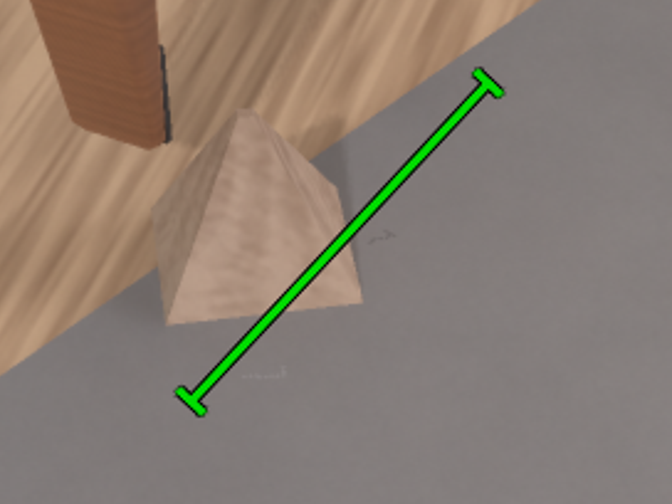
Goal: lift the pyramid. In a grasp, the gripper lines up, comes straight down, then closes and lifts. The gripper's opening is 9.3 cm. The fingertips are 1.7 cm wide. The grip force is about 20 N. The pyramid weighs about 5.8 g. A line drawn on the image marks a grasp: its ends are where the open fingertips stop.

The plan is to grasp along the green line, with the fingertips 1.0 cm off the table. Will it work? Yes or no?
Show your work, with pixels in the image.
Open fingertips: (191, 401) and (488, 83)
Way in: clear.
The fingers overlap it by 0.7 cm from their tips.
They meet a corner or a slope.
That's too steep for friction to hold.
Answer: No
